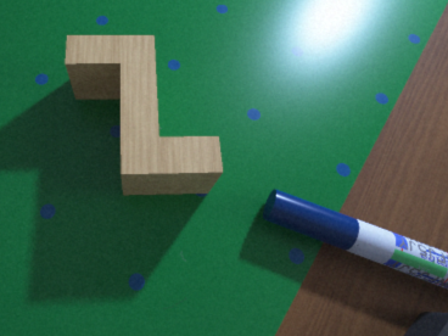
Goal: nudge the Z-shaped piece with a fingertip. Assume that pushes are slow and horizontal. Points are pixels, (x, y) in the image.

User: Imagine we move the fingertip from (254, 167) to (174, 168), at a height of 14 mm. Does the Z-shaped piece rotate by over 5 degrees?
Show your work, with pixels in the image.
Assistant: In the image, it goes mostly left.
The center of mass is at (138, 115).
The push's line passes below the center of mass.
Pushing left, below the center of mass, turns it clockwise.
Answer: Yes
